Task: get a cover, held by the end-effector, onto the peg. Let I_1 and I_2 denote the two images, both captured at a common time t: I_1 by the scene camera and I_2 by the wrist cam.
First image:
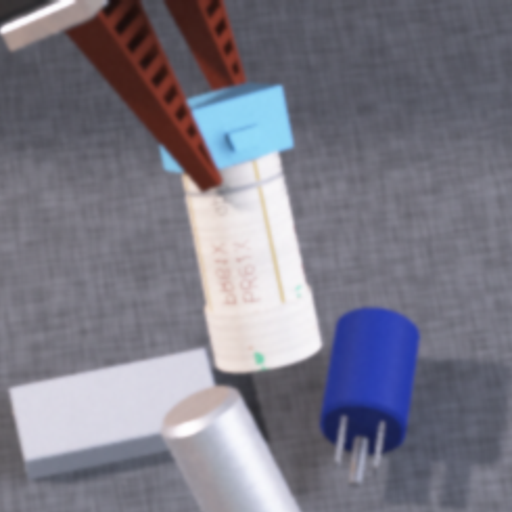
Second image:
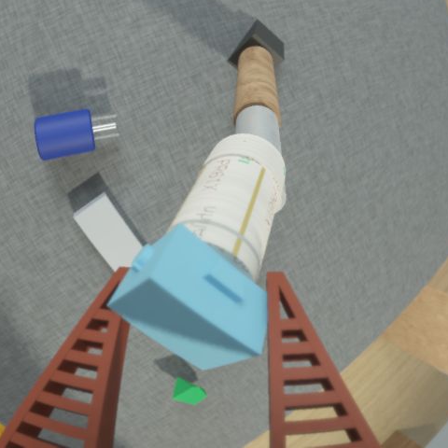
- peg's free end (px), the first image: [196, 406]
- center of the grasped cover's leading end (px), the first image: [268, 355]
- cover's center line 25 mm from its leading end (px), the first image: [250, 267]
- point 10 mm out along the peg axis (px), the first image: [180, 376]
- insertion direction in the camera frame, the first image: [0.43, 0.81, 0.40]
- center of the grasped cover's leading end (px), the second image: [246, 169]
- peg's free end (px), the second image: [258, 202]
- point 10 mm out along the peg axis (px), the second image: [258, 220]
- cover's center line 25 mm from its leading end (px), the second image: [230, 208]
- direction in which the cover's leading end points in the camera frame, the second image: [0.19, -0.48, 0.86]
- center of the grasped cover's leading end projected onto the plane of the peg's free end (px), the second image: [247, 159]
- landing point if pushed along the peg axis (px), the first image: [277, 373]

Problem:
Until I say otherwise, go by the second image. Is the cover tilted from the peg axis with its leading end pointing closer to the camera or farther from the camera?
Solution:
farther

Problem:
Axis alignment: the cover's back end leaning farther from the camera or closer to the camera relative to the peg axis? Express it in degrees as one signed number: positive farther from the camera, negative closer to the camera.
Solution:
-12

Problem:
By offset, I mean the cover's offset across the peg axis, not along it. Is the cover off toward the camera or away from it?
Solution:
toward

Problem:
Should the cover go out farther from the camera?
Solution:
Yes

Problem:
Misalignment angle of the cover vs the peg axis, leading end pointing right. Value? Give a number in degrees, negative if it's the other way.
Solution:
11

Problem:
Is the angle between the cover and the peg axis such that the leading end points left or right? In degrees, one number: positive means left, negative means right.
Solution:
-11
